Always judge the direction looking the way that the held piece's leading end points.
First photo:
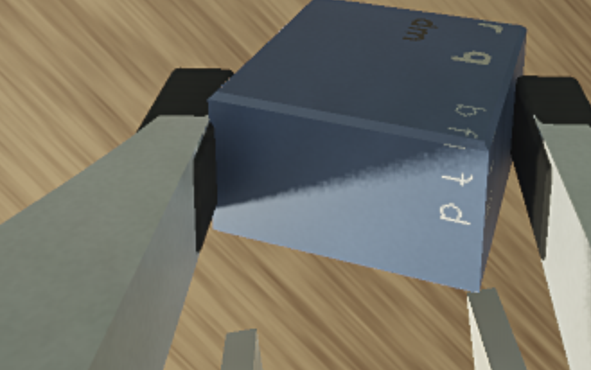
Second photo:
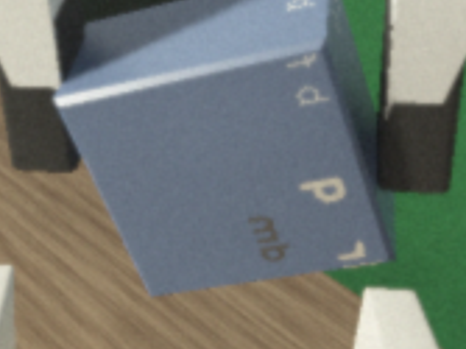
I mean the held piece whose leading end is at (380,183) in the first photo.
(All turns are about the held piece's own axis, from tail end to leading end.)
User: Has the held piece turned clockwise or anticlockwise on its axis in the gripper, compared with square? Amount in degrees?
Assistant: 17° clockwise
